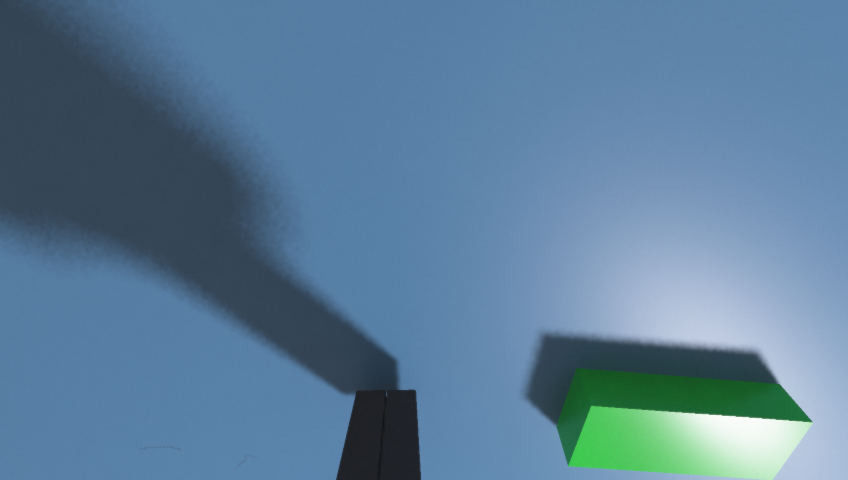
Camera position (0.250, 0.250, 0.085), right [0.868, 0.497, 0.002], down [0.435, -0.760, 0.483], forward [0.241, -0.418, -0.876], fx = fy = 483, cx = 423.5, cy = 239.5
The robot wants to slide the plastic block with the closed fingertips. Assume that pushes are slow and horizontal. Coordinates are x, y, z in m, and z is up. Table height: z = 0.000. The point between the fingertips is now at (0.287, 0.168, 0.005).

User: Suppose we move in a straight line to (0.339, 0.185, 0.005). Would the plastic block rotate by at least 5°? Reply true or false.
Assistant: true

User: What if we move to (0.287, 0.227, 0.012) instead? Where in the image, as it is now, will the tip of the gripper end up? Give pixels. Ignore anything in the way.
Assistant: (544, 229)
